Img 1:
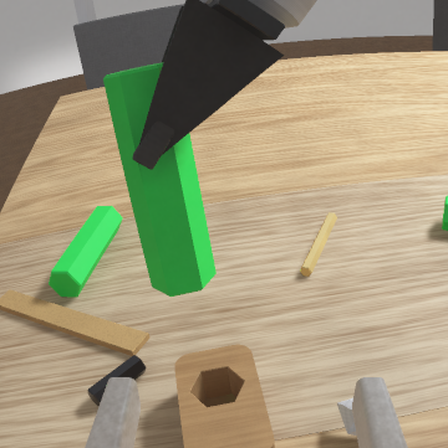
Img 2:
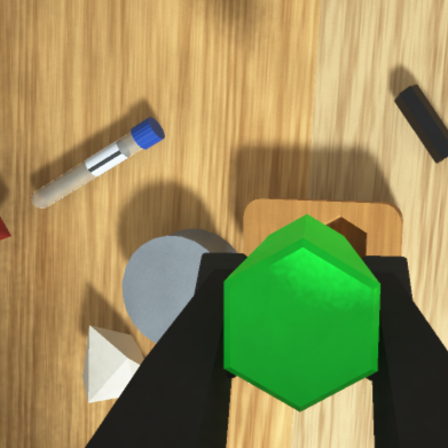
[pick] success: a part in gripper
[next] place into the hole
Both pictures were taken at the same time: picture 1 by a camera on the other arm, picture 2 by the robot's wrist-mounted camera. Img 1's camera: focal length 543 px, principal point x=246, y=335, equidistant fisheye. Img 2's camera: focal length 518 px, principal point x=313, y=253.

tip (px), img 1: x=184, y=282
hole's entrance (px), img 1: x=217, y=386
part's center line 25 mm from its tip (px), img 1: x=173, y=230
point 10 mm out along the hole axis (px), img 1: x=214, y=373
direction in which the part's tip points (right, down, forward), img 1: [0.15, 0.84, 0.52]
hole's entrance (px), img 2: x=339, y=246
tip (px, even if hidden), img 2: x=306, y=256
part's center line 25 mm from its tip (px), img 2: x=305, y=266
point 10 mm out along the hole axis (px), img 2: x=335, y=249
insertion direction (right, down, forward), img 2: [0.21, -0.13, 0.97]
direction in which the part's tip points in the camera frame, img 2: [0.00, -0.12, 0.99]
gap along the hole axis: 70.9 mm
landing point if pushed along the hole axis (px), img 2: x=339, y=236
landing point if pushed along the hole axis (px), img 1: x=207, y=387

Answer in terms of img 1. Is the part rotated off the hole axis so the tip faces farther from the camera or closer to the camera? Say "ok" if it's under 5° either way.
closer

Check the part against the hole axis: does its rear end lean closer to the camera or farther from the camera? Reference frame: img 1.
farther

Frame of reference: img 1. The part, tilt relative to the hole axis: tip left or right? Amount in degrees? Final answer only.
1° right
